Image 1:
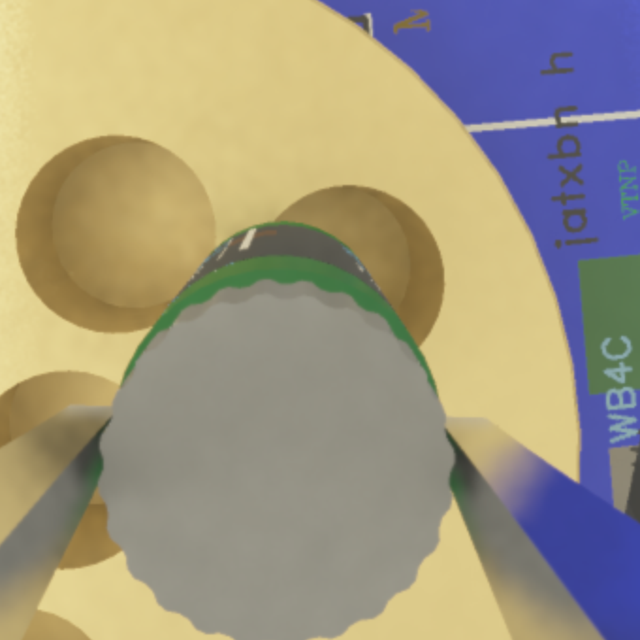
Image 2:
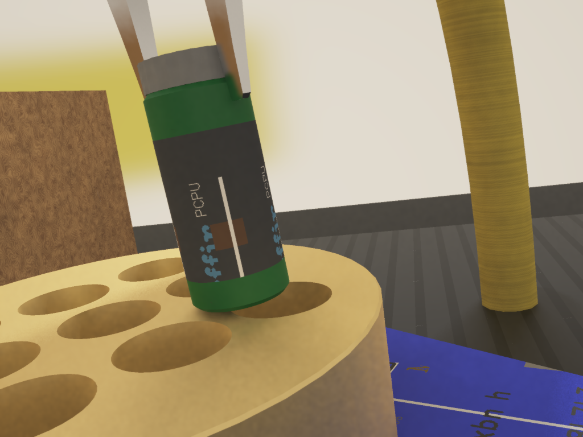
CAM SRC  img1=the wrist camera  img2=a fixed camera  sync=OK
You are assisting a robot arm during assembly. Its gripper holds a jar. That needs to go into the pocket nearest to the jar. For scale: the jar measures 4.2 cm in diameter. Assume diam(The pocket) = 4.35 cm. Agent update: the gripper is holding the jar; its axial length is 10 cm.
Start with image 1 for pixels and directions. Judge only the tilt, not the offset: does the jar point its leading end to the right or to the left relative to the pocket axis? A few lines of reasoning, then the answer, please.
Leading end at [282, 316]
50 mm back along its center line: [280, 368]
If it were straight, that would be at [298, 360]
The difference has a component of 17.6 px to the left
At about 6.01 px/mm, that's 17.6 / 6.01 = 2.9 mm
Its tail end leans asin(2.9 / 50) = 3° that way, so its leading end points to the right
=> Right

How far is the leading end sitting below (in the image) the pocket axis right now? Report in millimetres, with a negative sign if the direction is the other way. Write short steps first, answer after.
Leading end at [282, 316], pocket at [349, 282]
Gap along the axis ≈ 2.7 mm
Pushed straight in, it lands at [281, 314]
Its miss has a component of 31.3 px toward the bottom of the picture
Scale that way ≈ 4.49 px/mm
Offset = 31.3 / 4.49 = 7.0 mm
=> 7.0

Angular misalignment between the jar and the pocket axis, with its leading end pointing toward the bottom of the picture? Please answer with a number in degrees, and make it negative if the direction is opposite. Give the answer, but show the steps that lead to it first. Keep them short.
Leading end at [282, 316]
50 mm back along its center line: [280, 368]
If it were straight, that would be at [298, 360]
The difference has a component of 8.0 px toward the bottom of the picture
At about 6.04 px/mm, that's 8.0 / 6.04 = 1.3 mm
Its tail end leans asin(1.3 / 50) = 1° that way, so its leading end points toward the top of the picture
=> -1

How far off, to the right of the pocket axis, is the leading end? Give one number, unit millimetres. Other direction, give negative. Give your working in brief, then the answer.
Leading end at [282, 316], pocket at [349, 282]
Gap along the axis ≈ 2.7 mm
Pushed straight in, it lands at [281, 314]
Its miss has a component of 67.1 px to the left
Scale that way ≈ 4.46 px/mm
Offset = 67.1 / 4.46 = 15.0 mm
=> -15.0

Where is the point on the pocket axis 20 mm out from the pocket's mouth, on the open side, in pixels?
[361, 293]

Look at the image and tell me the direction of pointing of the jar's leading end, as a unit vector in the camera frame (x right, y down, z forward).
[-0.02, -0.03, 1.00]

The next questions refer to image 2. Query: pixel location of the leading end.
[242, 295]

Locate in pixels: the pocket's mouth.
[280, 298]

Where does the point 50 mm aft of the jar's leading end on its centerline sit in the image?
[216, 180]

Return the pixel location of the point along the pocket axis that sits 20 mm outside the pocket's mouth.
[273, 252]

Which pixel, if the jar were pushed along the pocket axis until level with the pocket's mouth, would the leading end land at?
[243, 301]

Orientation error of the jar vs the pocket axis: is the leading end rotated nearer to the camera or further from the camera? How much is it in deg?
Nearer, 1°
